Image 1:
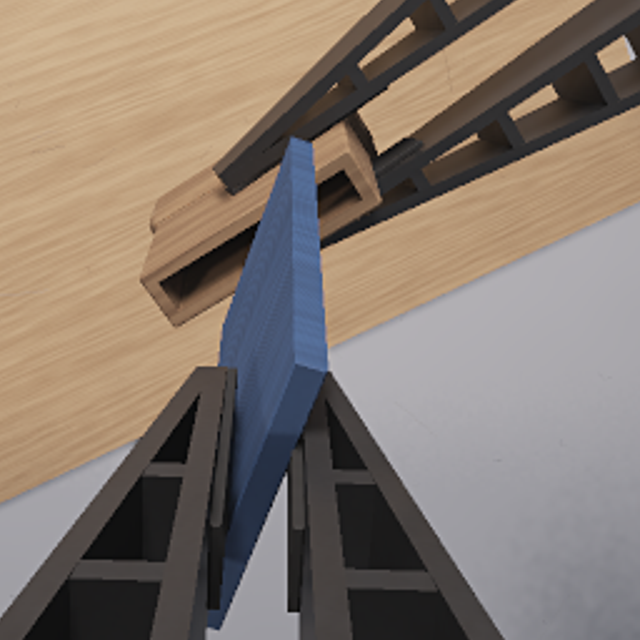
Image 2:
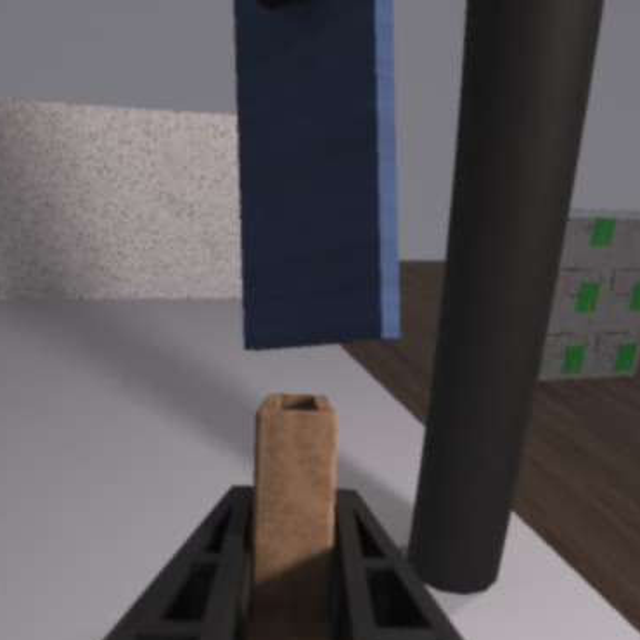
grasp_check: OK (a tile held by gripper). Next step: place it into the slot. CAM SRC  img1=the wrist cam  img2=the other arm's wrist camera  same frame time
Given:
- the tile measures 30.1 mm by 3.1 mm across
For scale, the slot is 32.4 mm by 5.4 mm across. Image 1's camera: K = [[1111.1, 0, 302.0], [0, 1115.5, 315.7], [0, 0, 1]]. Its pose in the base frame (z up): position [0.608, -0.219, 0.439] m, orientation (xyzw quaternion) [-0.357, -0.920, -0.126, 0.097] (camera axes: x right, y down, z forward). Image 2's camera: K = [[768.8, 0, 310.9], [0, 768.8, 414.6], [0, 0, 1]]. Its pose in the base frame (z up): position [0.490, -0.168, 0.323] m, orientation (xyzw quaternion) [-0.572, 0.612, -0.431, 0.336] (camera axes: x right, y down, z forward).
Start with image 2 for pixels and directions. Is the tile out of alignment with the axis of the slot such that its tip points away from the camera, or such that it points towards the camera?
Towards
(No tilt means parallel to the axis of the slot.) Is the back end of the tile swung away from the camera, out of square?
Yes
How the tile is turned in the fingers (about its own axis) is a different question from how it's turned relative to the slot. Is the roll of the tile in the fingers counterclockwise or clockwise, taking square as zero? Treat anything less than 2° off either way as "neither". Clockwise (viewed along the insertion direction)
Clockwise
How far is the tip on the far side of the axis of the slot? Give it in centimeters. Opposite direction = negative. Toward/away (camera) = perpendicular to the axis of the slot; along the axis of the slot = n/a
-0.26
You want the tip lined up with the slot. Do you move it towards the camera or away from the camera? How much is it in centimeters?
Away, 0.26 cm
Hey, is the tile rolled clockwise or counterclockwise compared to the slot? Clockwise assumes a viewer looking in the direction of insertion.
Counterclockwise
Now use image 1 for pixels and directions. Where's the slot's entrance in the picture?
(259, 241)
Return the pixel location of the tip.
(265, 238)
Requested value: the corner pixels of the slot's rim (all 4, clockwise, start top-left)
(157, 282), (343, 168), (363, 199), (178, 311)
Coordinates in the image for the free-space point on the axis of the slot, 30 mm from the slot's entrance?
(253, 319)
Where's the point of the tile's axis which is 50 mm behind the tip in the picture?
(257, 433)
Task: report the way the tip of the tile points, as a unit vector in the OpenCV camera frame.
[-0.01, -0.45, 0.89]
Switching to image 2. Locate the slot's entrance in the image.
(297, 401)
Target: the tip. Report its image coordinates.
(314, 345)
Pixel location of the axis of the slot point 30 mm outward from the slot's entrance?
(305, 187)
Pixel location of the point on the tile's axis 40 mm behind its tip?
(306, 51)
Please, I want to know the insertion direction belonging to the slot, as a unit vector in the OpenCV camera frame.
[-0.04, 1.00, 0.08]
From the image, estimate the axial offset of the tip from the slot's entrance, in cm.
0.80 cm
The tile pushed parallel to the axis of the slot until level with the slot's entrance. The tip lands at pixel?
(311, 403)
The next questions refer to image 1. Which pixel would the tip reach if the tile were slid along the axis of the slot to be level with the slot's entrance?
(266, 221)
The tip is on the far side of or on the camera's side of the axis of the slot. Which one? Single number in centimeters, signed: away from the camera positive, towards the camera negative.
-0.32
